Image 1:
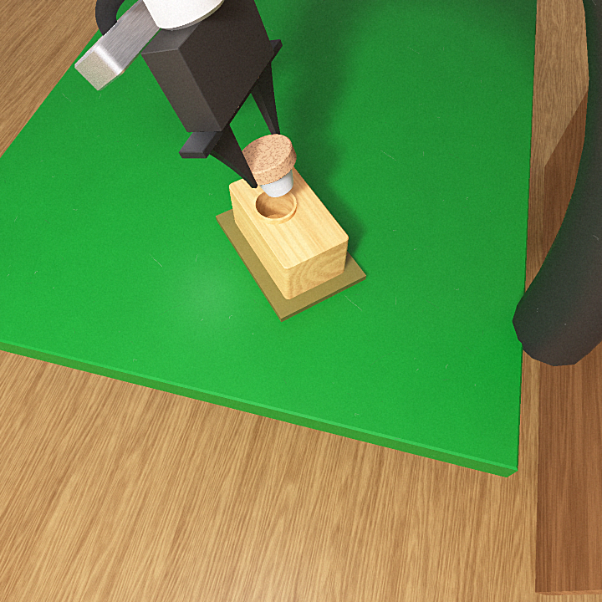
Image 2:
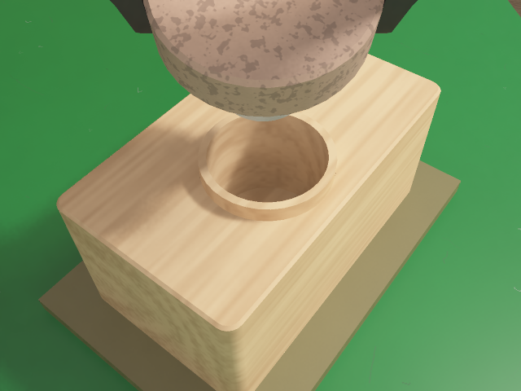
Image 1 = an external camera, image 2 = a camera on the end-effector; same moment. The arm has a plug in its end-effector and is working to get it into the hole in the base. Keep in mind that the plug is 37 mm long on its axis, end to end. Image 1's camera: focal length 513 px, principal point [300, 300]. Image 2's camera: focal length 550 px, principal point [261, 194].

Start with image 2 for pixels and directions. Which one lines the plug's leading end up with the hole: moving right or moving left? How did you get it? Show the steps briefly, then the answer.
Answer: Leading end at [263, 76], hole at [267, 154]
Gap along the axis ≈ 23.3 mm
Pushed straight in, it lands at [263, 140]
Its miss has a component of 3.4 px left
Scale that way ≈ 3.48 px/mm
Offset = 3.4 / 3.48 = 1.0 mm
So: right

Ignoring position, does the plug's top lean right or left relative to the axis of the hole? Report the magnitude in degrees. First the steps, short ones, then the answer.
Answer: Leading end at [263, 76]
20 mm back along its center line: [263, 29]
If it were straight, that would be at [262, 7]
The difference has a component of 1.0 px right
At about 4.43 px/mm, that's 1.0 / 4.43 = 0.2 mm
Its top leans asin(0.2 / 20) = 1° that way, so its leading end points left
So: 1° right

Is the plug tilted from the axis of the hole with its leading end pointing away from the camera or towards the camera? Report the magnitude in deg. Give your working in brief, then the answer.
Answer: If it were straight, the plug would be seen about 51° from end-on
It's seen about 31° from end-on
Its top leans 51 - 31 = 20° towards the camera, so its leading end points away from the camera
So: 20° away

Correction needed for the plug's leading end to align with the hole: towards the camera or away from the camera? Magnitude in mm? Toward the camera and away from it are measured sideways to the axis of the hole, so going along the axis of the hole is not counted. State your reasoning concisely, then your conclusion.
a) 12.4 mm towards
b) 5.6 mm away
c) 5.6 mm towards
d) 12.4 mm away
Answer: Image 2: leading end at [263, 76], hole at [267, 154]
Image 1: leading end at [279, 186], hole at [274, 203]
Let g be the gap along the axis, d the offset away from image 2's camera, and s the offset to the right in image 2
s ≈ -1.0 mm
In image 2 it looks 19.9 mm out along the axis: 0.68 g + 0.73 d = 19.9
In image 1 it looks 14.2 mm out along the axis: 0.66 g - 0.33 d - 0.67 s = 14.2
Solving: g = 23.3 mm, d = 5.6 mm
So: c

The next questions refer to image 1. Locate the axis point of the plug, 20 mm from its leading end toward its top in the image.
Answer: [271, 168]

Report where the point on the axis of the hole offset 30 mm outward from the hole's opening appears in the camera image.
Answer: [273, 180]

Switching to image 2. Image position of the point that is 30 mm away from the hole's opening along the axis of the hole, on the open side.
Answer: [266, 69]

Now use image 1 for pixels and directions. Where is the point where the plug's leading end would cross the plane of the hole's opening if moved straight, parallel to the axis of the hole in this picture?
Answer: [280, 204]
